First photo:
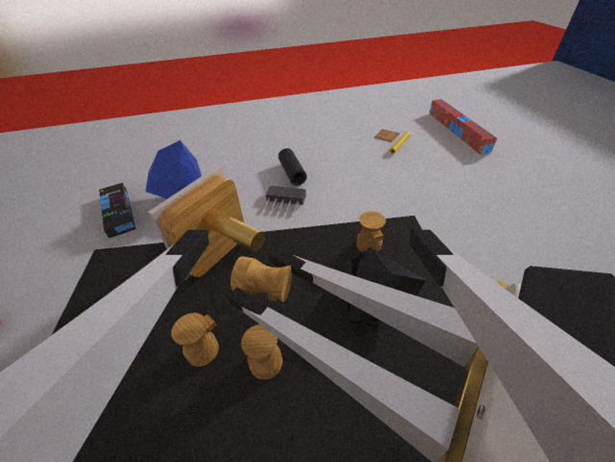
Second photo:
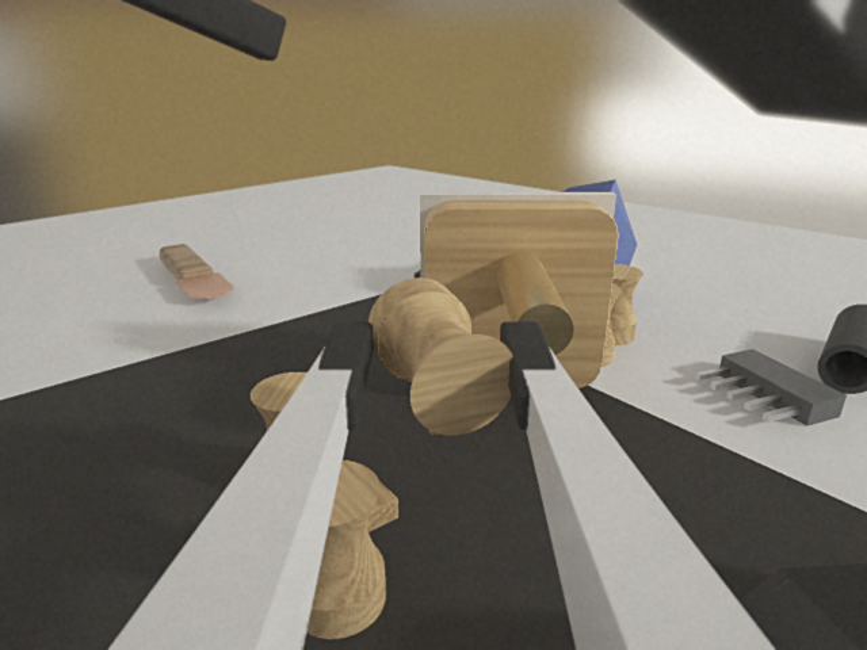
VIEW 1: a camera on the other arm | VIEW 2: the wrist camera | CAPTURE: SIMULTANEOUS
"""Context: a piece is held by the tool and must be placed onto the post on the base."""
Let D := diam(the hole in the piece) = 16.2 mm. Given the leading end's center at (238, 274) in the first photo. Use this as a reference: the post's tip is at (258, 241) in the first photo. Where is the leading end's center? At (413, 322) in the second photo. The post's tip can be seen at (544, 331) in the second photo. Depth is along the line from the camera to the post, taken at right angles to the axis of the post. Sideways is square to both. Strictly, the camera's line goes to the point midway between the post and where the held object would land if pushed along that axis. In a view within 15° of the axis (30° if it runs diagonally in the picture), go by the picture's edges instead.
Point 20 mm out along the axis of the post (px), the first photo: (279, 252)
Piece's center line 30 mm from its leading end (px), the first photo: (284, 283)
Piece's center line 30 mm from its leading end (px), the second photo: (461, 382)
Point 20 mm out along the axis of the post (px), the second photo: (558, 366)
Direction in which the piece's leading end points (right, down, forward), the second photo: [-0.34, -0.40, 0.85]
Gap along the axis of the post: 14.7 mm
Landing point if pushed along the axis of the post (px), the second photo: (415, 300)
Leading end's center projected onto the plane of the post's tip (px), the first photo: (221, 264)
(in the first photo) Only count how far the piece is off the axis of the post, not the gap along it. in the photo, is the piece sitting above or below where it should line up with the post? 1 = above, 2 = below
2
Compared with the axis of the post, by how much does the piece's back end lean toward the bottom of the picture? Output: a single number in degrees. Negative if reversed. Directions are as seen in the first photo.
-16
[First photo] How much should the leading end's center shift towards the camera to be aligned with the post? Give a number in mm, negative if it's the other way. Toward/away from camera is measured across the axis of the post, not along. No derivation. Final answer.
-25.1
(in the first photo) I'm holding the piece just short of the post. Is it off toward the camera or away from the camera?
It's off toward the camera.
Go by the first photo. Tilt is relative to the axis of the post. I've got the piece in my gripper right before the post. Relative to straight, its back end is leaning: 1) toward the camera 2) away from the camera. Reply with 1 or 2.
2
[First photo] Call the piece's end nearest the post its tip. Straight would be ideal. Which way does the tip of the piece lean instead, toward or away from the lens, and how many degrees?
Toward the lens, 12°
